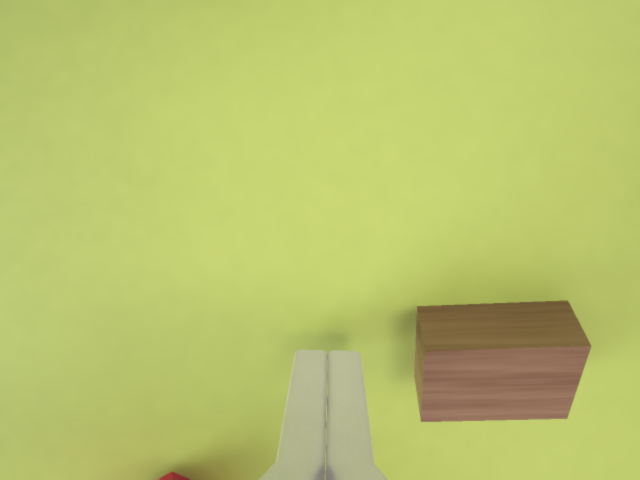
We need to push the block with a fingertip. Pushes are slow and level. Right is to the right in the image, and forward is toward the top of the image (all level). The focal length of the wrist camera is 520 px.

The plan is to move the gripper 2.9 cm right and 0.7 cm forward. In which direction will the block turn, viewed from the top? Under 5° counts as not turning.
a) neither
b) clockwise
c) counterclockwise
b
